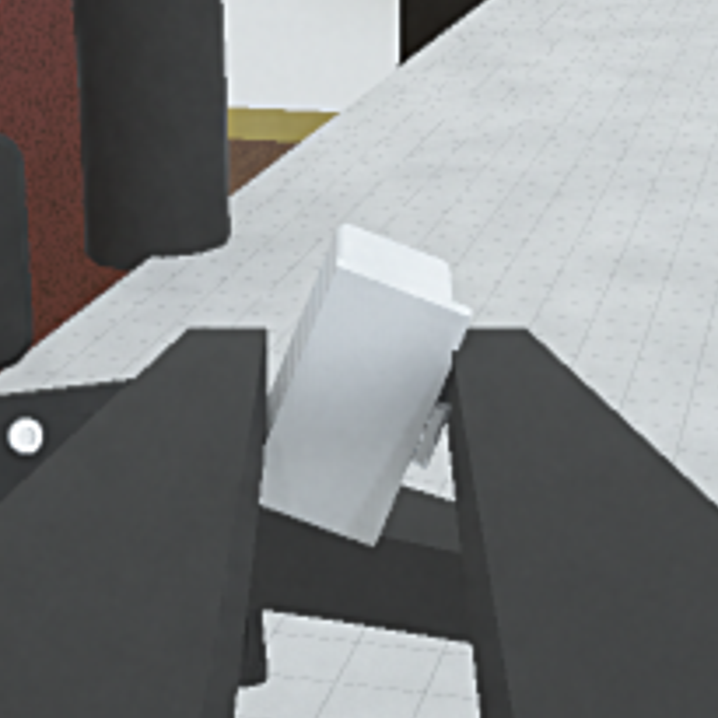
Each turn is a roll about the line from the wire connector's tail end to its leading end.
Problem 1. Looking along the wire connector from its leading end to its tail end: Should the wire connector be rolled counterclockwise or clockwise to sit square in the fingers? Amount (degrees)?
Clockwise, 21.7°
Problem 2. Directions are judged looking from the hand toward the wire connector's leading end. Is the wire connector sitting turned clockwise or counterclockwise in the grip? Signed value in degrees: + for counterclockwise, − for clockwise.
-21.7
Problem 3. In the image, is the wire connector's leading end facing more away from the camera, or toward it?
Away
